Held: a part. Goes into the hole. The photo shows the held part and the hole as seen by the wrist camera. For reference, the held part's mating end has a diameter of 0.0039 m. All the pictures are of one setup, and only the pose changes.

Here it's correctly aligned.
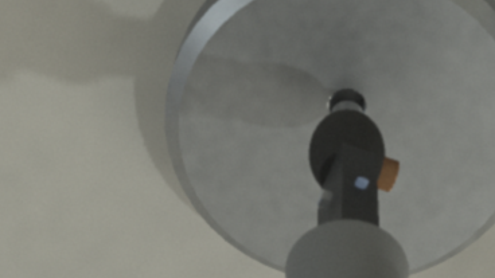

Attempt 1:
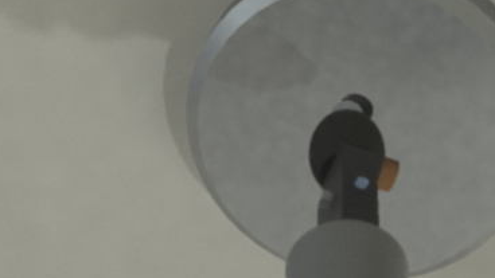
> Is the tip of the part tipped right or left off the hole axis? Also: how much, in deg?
Left, 7 degrees
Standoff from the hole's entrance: 9 mm

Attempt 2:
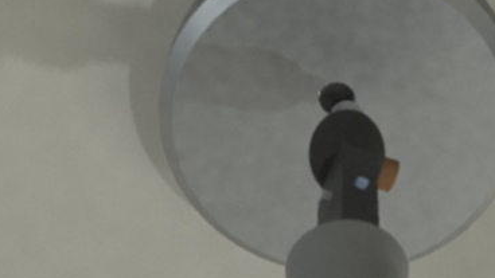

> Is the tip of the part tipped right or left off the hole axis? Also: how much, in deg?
0 degrees

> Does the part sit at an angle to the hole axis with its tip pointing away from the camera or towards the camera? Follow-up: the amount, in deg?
0 degrees
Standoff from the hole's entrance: 6 mm

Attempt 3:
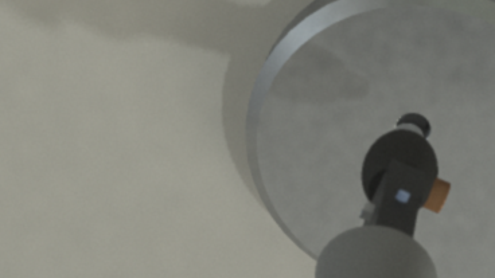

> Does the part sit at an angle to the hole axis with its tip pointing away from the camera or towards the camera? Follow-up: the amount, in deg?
Away, 3 degrees
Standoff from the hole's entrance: 10 mm

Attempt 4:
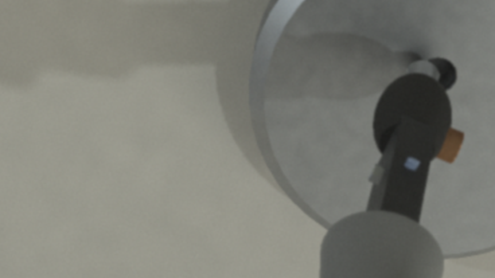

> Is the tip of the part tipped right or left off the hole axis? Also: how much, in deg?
Right, 10 degrees

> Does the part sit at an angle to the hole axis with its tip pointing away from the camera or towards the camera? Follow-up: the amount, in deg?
Towards, 5 degrees
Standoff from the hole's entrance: 2 mm

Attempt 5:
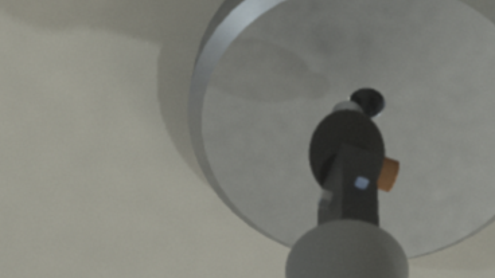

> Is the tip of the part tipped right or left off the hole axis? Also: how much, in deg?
0 degrees

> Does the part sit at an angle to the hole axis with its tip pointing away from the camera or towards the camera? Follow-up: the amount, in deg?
Away, 7 degrees
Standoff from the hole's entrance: 5 mm

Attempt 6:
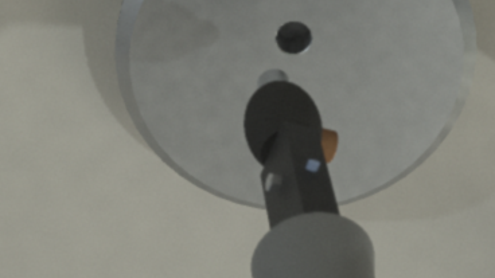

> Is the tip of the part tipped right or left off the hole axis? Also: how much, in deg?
Left, 5 degrees

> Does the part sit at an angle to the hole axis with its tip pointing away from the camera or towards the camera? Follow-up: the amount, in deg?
Towards, 3 degrees
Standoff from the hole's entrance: 11 mm

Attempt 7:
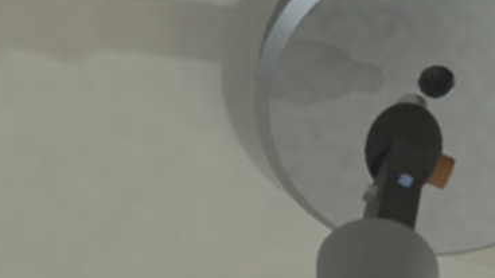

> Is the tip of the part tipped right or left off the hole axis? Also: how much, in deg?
Right, 9 degrees
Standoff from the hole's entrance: 6 mm
